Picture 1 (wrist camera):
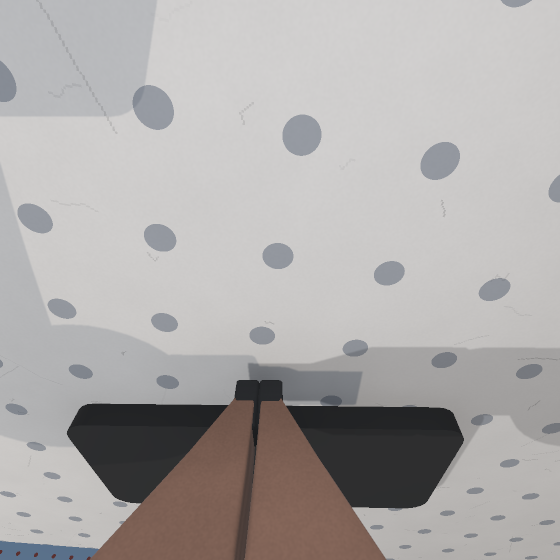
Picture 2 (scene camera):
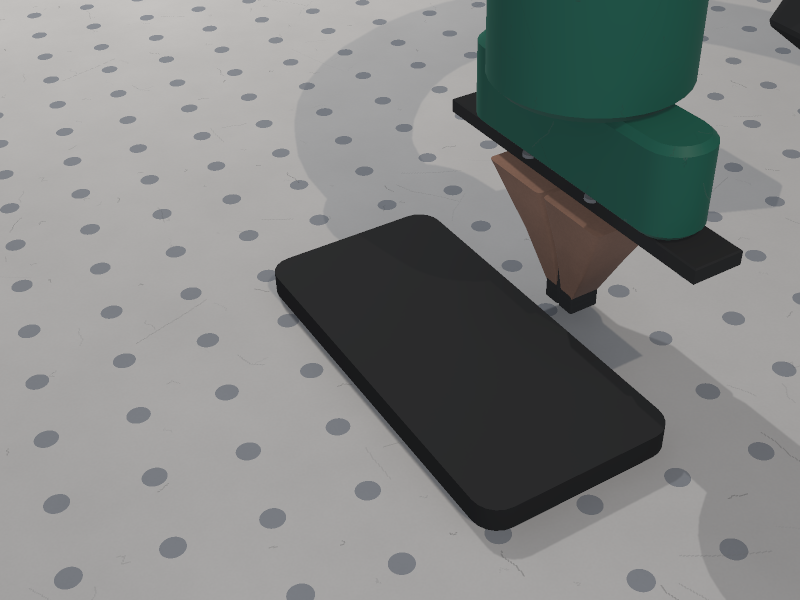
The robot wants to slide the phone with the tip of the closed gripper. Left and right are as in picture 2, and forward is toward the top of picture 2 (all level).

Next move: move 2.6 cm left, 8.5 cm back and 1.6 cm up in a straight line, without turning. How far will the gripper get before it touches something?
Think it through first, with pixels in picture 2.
Path of the gripper's tip: (570, 299) to (522, 431)
Height above the table: 0.4 cm to 2.0 cm
After 1.5 cm, a finger hits the phone at (563, 329).
Answer: About 1.5 cm
